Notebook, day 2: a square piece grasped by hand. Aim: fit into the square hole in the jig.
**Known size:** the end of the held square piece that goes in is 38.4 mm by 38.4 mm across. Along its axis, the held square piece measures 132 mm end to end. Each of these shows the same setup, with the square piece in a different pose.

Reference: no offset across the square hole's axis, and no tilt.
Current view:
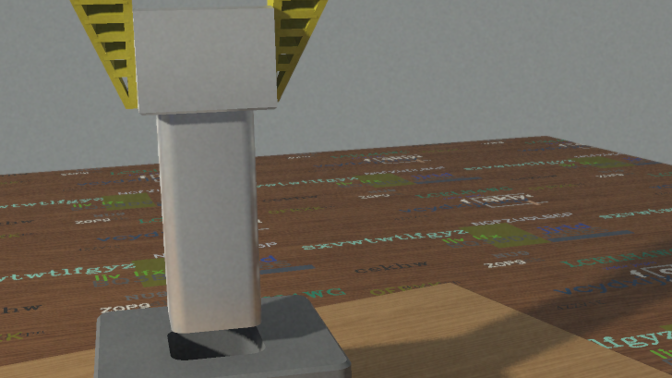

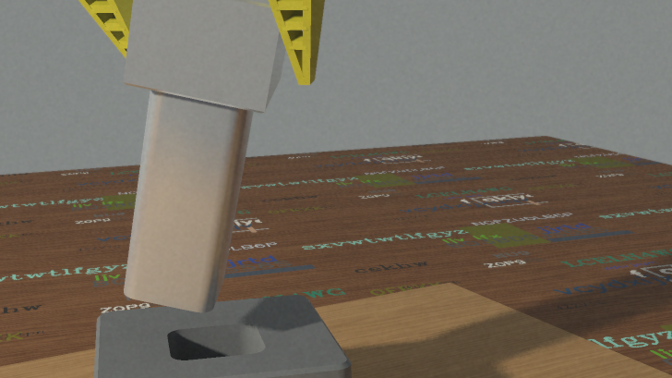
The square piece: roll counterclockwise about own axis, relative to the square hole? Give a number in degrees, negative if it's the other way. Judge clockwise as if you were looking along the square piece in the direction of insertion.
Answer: -15
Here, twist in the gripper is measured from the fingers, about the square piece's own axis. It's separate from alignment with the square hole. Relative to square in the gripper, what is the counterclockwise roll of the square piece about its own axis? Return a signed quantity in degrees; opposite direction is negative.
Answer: 26
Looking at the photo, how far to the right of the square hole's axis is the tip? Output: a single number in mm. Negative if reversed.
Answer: -16

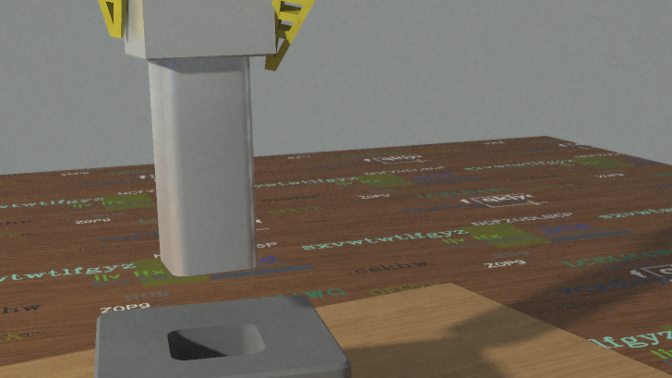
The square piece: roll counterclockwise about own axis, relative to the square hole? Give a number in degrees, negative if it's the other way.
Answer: 8
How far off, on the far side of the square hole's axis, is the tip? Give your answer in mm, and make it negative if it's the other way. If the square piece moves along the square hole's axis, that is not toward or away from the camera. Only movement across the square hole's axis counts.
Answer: 17
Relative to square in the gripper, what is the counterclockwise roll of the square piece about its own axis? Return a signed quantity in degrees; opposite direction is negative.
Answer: 26
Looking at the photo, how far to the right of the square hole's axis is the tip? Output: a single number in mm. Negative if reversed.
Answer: -1

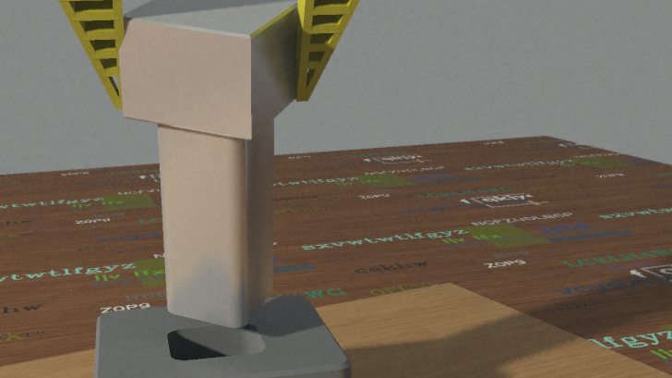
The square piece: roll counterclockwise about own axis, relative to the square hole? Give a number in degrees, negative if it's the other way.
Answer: -32
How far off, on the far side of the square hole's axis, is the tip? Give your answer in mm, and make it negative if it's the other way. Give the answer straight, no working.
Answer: 10
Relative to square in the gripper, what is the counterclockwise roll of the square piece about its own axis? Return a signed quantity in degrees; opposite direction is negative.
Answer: -32
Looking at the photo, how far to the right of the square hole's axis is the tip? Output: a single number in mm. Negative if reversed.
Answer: 3

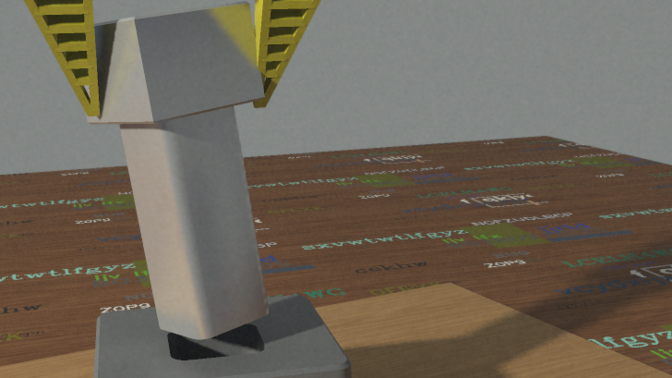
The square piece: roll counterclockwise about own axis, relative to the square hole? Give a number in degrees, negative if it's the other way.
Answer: 29
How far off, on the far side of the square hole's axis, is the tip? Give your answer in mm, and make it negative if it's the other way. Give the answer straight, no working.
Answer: 0
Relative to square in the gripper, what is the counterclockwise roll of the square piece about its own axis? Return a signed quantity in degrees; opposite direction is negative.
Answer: 27
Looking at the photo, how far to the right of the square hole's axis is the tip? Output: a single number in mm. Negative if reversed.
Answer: 0

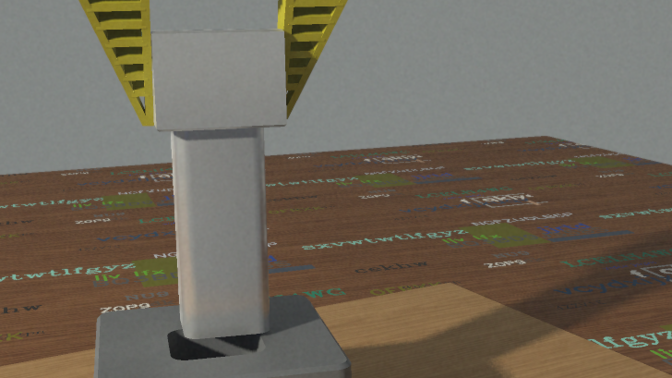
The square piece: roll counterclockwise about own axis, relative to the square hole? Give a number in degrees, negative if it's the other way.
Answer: 0
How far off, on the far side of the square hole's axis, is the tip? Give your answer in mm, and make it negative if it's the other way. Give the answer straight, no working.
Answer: 18
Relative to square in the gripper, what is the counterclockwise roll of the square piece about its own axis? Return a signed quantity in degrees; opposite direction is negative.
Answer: 0
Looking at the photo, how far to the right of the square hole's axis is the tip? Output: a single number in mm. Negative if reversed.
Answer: 4

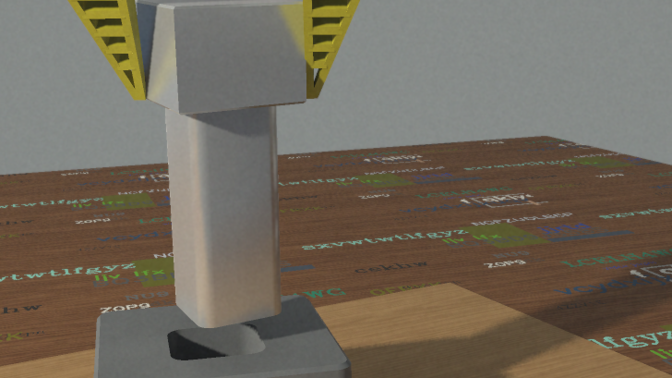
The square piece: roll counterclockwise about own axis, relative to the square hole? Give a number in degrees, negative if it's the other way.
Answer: 15
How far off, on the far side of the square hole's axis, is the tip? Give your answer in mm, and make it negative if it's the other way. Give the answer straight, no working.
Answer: 3
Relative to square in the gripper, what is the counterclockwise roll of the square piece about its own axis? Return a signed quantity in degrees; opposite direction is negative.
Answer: 28
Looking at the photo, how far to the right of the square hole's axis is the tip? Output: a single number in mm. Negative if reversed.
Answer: 6

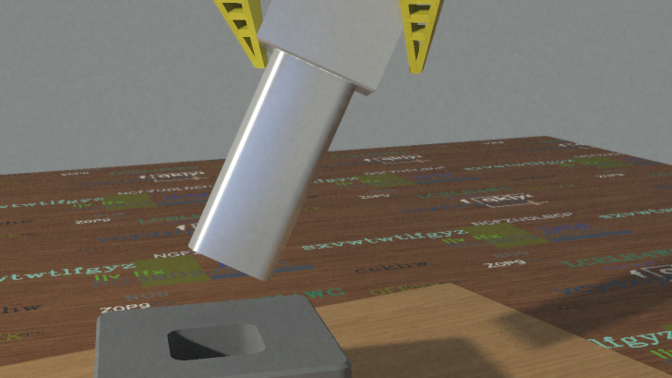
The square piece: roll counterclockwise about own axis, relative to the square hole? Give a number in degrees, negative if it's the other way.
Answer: -13
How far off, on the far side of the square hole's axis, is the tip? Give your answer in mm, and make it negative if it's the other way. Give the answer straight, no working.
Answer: 12
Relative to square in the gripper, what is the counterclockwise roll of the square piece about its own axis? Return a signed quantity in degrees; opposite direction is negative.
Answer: 23
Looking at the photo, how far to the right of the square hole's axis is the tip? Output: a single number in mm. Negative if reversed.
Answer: 9
